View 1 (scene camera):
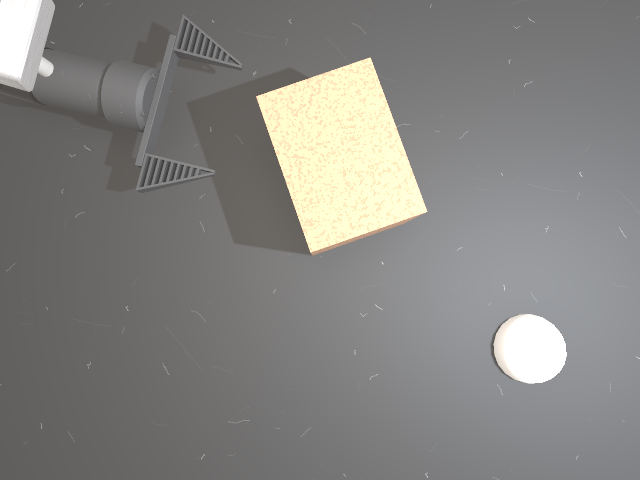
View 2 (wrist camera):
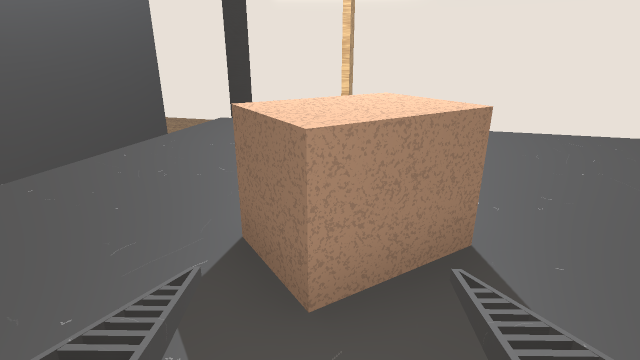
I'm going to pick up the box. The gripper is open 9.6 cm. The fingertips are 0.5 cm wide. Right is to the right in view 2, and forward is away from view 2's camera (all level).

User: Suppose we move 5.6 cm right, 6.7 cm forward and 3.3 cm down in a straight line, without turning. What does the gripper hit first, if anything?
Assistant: The table
